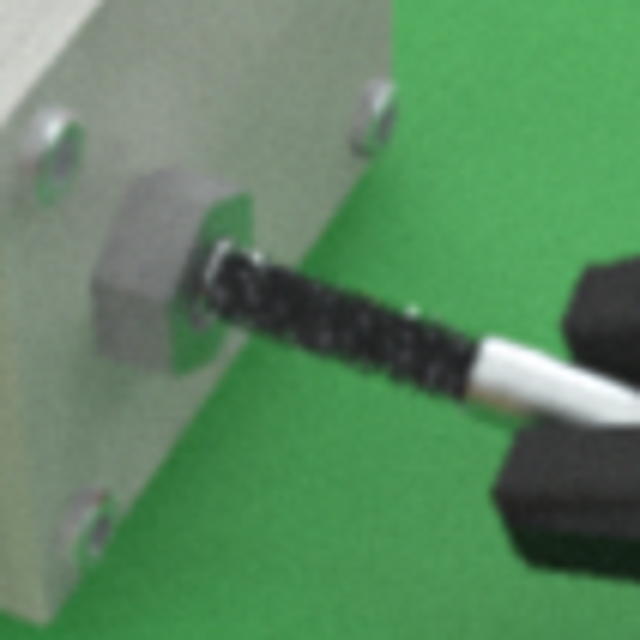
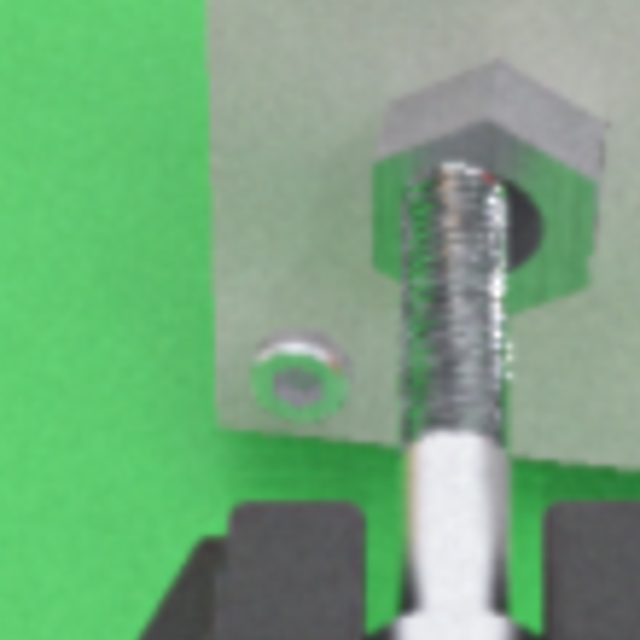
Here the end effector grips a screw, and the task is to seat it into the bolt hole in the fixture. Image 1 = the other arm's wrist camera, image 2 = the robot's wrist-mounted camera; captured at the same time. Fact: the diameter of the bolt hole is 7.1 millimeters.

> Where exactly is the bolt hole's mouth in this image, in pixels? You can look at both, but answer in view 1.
(213, 283)

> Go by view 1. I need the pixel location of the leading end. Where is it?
(211, 277)

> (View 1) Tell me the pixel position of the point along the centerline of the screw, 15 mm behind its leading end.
(414, 352)

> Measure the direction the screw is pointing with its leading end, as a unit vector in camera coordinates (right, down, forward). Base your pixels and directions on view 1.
[-0.93, -0.36, 0.11]

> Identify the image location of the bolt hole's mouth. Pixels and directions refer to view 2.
(482, 225)

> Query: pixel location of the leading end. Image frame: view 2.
(453, 197)

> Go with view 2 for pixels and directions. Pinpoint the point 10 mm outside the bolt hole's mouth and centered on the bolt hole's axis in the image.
(462, 331)

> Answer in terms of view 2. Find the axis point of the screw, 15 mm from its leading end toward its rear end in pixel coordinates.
(453, 401)

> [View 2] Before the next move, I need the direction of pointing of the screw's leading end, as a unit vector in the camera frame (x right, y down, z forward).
[0.00, -0.79, 0.61]

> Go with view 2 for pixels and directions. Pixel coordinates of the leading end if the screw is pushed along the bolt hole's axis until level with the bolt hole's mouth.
(455, 190)

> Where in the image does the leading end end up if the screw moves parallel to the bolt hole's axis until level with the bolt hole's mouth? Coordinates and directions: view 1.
(201, 274)

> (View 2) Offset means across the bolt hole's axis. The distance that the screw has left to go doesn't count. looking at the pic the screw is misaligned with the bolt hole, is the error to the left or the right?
to the left

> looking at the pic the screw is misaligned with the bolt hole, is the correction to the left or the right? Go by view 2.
to the right

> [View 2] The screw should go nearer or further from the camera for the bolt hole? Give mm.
Further, 2 mm.

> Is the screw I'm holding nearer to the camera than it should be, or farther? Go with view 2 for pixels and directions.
It's nearer than it should be.

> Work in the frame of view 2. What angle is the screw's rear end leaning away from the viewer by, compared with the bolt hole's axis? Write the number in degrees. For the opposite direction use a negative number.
10

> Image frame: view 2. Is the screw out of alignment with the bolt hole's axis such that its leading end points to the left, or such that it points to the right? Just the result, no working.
Left

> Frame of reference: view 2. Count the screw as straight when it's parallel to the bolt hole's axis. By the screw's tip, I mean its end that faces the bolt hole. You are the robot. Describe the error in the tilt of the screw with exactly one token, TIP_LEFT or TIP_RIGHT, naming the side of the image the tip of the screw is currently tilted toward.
TIP_LEFT
